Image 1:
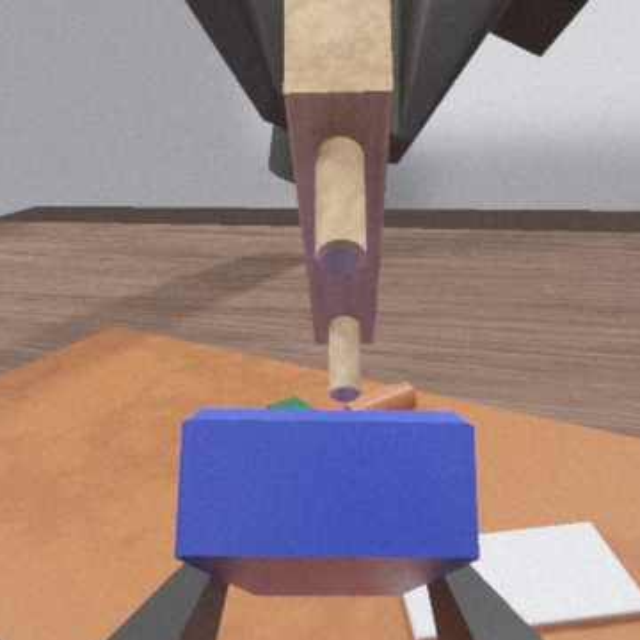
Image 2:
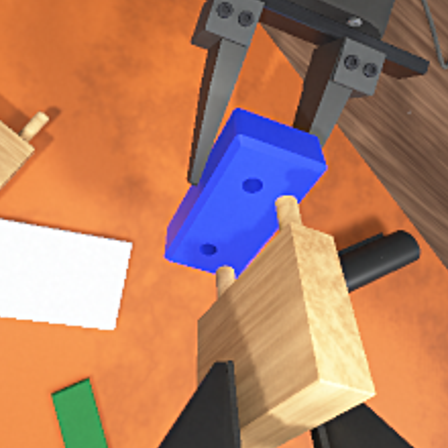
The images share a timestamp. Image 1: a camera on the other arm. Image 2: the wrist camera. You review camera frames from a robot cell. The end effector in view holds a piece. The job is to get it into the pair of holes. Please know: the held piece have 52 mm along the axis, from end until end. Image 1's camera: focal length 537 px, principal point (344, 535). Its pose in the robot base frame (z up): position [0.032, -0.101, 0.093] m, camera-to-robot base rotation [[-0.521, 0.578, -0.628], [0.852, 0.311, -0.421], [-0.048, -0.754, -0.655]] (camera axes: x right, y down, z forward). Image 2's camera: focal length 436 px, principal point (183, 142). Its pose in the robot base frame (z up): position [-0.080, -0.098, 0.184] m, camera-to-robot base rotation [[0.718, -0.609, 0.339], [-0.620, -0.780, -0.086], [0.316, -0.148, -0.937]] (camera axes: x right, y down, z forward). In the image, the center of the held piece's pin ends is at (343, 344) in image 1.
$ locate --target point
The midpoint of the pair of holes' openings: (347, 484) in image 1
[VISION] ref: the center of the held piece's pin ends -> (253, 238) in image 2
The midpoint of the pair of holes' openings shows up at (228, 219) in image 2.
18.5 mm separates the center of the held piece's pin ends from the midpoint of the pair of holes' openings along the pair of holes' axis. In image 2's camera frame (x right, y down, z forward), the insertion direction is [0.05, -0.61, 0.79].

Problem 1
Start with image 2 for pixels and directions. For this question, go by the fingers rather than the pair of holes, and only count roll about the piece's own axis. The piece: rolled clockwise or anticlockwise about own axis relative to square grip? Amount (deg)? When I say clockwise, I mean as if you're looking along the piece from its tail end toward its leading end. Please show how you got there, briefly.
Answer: Across its leading end, its midline runs from (244, 235) to (261, 241)
Square in the fingers, that would run from (243, 238) to (262, 238)
So it's rolled about 24° clockwise
=> 24 degrees clockwise

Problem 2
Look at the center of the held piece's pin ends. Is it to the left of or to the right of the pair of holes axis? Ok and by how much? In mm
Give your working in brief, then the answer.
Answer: Leading end at (253, 238), pair of holes at (228, 219)
Gap along the axis ≈ 18.5 mm
Pushed straight in, it lands at (249, 195)
Its miss has a component of 21.8 px to the right
Scale that way ≈ 2.89 px/mm
Offset = 21.8 / 2.89 = 7.5 mm
=> 7.5 mm right

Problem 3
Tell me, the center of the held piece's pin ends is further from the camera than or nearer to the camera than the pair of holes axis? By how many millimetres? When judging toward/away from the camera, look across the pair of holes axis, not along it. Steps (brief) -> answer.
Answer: Image 2: leading end at (253, 238), pair of holes at (228, 219)
Image 1: leading end at (343, 344), pair of holes at (347, 484)
Let g be the gap along the axis, d the offset away from image 2's camera, and s the offset to the right in image 2
s ≈ 7.5 mm
In image 2 it looks 5.7 mm out along the axis: 0.74 g + 0.67 d - 0.02 s = 5.7
In image 1 it looks 21.5 mm out along the axis: 0.96 g - 0.23 d + 0.13 s = 21.5
Solving: g = 18.6 mm, d = -11.8 mm
=> 11.8 mm nearer

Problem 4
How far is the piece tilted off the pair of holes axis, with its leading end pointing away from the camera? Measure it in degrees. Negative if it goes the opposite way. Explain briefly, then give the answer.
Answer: If it were straight, the piece would be seen about 50° from end-on
It's seen about 52° from end-on
Its tail end leans 52 - 50 = 2° further from the camera, so its leading end points nearer to the camera
=> -2
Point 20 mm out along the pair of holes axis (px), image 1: (347, 377)
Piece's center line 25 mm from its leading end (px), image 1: (341, 203)
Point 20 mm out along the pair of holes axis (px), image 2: (230, 266)
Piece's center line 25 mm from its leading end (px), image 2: (260, 315)
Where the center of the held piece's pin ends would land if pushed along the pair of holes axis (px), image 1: (343, 459)
